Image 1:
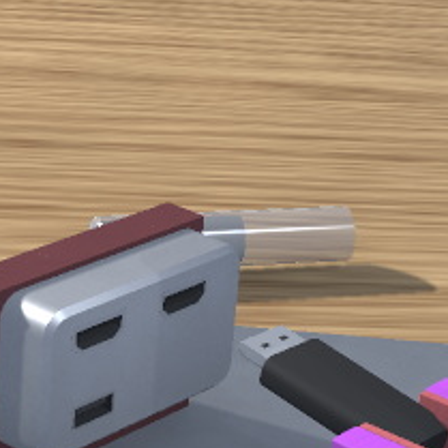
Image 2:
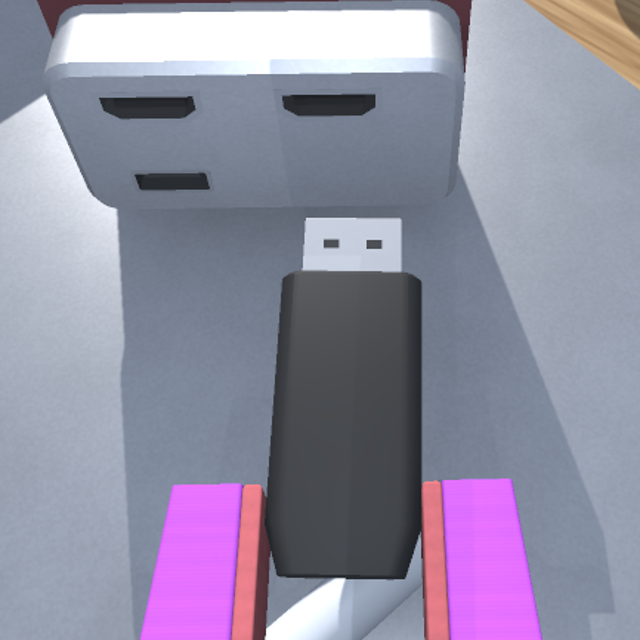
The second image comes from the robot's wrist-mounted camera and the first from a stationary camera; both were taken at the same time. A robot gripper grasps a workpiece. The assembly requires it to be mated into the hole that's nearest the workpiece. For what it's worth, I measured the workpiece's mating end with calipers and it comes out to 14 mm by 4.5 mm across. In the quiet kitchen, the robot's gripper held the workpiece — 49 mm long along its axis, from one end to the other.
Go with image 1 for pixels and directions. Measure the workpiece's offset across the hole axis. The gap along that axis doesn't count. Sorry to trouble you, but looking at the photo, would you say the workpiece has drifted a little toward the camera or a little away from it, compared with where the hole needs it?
away

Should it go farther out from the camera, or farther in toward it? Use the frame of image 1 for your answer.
Farther in toward the camera, 6 mm.

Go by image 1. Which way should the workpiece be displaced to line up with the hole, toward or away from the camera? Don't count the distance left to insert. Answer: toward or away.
toward

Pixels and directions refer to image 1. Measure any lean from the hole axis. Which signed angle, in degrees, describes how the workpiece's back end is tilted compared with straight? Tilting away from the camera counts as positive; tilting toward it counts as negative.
+3°

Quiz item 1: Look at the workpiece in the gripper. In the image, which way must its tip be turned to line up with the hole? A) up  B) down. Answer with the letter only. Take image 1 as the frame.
B

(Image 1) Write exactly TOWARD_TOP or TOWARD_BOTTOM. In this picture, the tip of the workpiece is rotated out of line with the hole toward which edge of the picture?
TOWARD_TOP

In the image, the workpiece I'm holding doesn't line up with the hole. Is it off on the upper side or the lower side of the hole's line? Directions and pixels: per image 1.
lower

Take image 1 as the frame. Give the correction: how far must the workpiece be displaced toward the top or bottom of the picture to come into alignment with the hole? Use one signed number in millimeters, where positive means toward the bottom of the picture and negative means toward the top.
-2 mm
